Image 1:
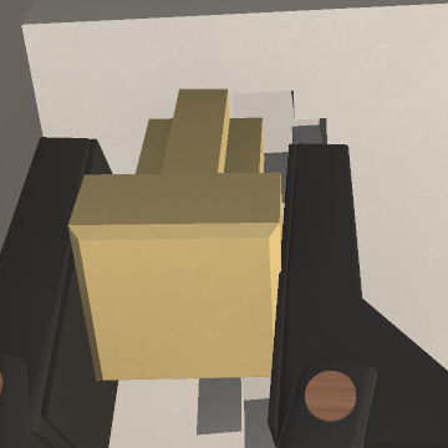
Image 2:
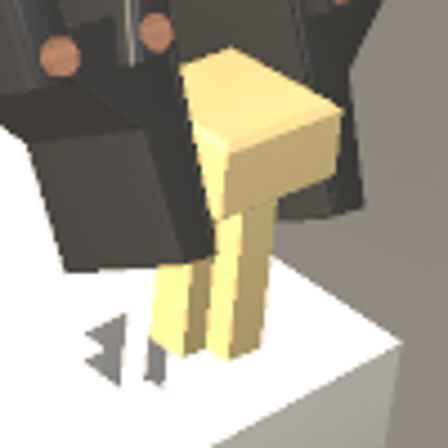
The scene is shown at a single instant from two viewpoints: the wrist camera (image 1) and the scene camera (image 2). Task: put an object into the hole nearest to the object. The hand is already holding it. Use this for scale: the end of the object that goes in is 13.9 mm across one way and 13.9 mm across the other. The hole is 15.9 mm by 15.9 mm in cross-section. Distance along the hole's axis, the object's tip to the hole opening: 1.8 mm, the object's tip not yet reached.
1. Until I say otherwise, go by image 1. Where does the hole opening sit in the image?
[266, 149]
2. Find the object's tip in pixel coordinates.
[207, 139]
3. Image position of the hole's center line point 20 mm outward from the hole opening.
[271, 226]
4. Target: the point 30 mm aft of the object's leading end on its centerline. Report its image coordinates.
[185, 286]
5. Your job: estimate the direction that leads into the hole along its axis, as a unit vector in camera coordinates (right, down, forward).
[-0.11, -0.50, 0.86]
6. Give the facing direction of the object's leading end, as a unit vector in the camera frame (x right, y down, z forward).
[-0.05, -0.58, 0.82]
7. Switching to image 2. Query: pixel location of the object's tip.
[206, 331]
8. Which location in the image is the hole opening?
[148, 352]
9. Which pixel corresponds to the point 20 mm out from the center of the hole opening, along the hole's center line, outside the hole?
[163, 224]
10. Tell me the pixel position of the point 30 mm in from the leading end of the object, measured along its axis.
[226, 123]
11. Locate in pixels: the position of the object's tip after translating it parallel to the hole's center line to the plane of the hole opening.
[204, 342]
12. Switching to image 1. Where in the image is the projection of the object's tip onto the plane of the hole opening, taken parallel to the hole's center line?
[207, 133]
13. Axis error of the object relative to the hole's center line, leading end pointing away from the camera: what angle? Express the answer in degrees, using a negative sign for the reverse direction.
-5
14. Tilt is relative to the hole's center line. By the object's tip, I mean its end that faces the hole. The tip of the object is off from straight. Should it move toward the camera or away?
away
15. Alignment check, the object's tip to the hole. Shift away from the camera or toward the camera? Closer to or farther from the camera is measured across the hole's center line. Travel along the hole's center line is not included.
away
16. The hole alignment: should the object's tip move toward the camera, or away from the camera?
away
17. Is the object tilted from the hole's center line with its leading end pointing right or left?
right
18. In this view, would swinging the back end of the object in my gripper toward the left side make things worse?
Yes
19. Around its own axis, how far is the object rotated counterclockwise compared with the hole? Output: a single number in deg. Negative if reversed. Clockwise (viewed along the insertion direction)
-2
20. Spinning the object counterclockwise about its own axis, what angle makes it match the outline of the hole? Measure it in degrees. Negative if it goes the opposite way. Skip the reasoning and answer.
+2
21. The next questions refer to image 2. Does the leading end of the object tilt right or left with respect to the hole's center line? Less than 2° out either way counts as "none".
none
